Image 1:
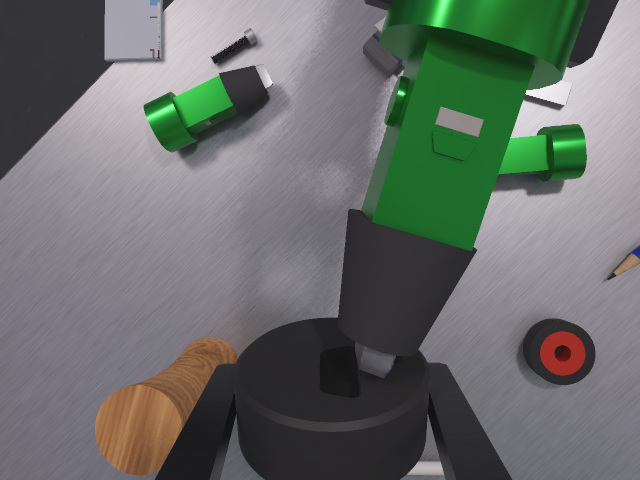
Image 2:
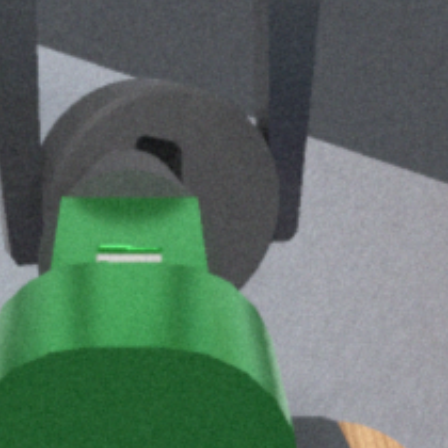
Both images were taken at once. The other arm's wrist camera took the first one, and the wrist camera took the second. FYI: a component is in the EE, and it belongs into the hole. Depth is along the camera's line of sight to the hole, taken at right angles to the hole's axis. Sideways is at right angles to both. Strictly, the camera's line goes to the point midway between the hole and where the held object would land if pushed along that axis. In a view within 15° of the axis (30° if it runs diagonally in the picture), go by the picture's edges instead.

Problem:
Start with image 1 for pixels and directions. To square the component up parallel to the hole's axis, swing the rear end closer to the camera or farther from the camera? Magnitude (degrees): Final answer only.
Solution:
12 deg closer
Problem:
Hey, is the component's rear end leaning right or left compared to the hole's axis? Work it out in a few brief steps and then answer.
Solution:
Leading end at [368, 361]
50 mm back along its center line: [447, 116]
If it were straight, that would be at [373, 105]
The difference has a component of 80.3 px right
At about 5.68 px/mm, that's 80.3 / 5.68 = 14.1 mm
Its rear end leans asin(14.1 / 50) = 16° that way, so its leading end points left
Answer: Right
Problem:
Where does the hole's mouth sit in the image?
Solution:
[339, 370]
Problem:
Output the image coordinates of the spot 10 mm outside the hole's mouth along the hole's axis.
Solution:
[339, 326]
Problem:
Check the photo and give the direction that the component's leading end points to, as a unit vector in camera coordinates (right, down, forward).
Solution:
[-0.28, 0.95, 0.14]
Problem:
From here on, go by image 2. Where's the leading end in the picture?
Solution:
[129, 192]
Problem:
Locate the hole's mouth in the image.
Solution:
[159, 189]
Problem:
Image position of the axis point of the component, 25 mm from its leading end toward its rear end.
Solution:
[129, 258]
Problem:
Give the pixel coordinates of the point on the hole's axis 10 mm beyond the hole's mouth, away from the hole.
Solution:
[179, 200]
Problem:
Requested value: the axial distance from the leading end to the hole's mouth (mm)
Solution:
2.1
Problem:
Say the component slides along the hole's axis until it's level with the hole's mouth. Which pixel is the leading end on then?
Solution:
[125, 190]
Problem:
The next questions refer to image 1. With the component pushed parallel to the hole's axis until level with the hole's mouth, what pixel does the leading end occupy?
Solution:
[368, 370]
